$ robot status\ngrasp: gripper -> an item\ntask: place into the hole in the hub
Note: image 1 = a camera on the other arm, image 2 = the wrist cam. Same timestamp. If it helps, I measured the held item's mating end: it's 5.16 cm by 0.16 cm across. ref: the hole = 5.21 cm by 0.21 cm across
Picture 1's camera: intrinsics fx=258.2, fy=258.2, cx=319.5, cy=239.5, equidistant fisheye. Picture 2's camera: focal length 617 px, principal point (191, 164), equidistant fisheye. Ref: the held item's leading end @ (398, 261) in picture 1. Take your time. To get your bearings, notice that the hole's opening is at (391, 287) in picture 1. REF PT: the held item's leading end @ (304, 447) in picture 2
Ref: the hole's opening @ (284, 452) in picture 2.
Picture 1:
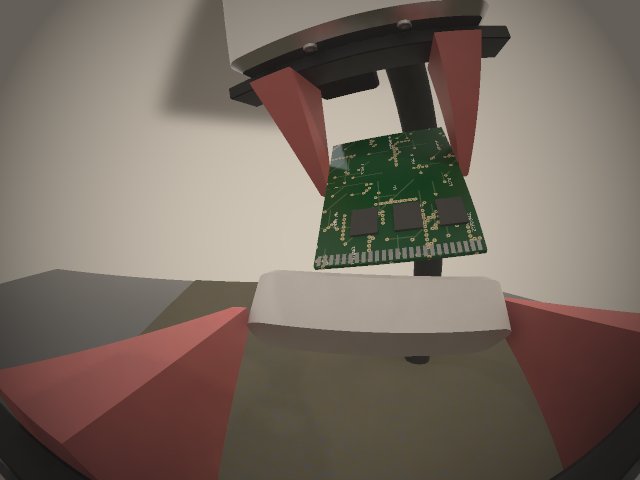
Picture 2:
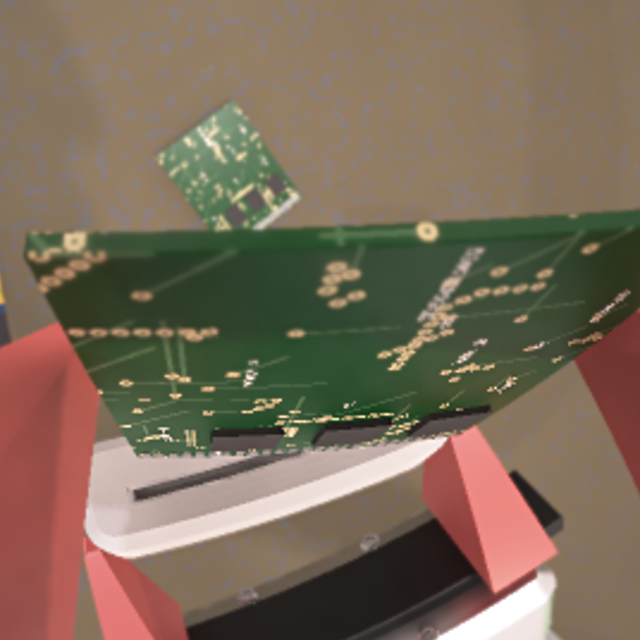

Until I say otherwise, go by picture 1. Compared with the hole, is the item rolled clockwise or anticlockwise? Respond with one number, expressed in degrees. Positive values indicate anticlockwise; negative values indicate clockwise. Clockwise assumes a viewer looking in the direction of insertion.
-15.0
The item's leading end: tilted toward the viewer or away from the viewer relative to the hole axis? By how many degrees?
away, 3.3°
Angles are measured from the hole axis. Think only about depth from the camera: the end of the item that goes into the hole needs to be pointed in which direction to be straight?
Toward the camera
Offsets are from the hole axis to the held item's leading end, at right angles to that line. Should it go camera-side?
No.
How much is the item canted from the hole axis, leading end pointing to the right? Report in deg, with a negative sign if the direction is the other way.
-1.3
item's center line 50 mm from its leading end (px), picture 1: (389, 156)
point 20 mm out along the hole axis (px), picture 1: (389, 232)
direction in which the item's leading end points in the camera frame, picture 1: [-0.13, 0.80, -0.58]
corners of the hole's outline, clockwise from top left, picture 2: (132, 489), (418, 397), (423, 407), (135, 500)
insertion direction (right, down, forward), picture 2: [0.05, 0.64, 0.77]
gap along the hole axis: 0.008 m
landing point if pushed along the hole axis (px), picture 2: (299, 457)
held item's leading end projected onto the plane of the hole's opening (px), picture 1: (400, 284)
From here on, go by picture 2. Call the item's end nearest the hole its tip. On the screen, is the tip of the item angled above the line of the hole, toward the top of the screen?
Yes
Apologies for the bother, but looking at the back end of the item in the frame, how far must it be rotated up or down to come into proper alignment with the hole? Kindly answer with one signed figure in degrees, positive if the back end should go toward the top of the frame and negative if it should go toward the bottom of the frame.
+3.1°
